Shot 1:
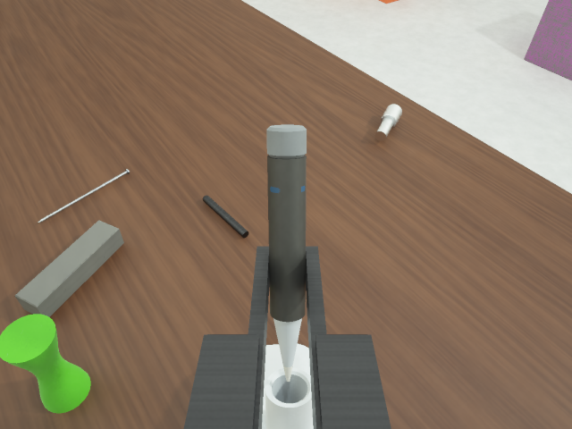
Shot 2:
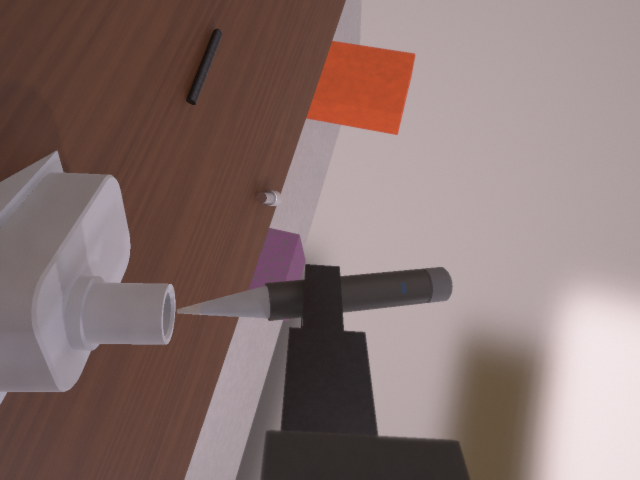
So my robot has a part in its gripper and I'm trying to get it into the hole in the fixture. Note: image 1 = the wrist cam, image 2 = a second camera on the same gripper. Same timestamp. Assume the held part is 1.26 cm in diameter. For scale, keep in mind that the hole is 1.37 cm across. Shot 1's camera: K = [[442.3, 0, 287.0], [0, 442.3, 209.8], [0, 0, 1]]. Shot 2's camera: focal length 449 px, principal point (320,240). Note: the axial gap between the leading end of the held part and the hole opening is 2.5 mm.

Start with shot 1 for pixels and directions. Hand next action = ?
Swing the part's tail end 10° towards the camera, pivoting on its leading end. Shift the part 0.6 mm right and 0.6 mm towards the camera. Then push it straight in.
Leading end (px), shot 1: (288,380)
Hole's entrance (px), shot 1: (289,386)
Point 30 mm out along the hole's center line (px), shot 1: (289,324)
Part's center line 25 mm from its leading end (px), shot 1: (287,321)
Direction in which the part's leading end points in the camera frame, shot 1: [0.01, 0.96, 0.28]
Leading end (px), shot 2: (177,311)
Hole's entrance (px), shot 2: (168,313)
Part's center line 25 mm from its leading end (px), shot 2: (256,303)
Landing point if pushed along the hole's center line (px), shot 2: (169,311)
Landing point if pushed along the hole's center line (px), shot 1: (288,385)
